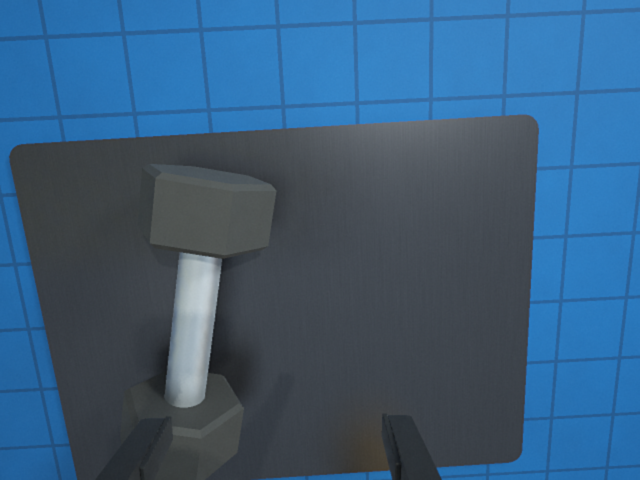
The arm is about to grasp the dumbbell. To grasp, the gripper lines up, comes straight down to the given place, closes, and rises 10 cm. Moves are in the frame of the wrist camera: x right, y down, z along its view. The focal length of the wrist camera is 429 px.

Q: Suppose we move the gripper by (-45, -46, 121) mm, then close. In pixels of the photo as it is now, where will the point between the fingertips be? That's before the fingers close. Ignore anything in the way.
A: (220, 255)

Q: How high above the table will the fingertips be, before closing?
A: 34 mm

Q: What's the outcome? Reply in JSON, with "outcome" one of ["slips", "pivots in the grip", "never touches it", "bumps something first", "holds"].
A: {"outcome": "slips"}

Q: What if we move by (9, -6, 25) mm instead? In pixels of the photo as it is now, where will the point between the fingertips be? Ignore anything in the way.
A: (310, 376)

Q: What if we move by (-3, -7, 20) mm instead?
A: (273, 380)

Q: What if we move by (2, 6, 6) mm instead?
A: (286, 437)

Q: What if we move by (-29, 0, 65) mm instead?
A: (226, 362)

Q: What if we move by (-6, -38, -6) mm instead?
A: (252, 298)

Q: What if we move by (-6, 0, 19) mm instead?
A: (263, 401)

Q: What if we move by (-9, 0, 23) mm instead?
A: (257, 396)
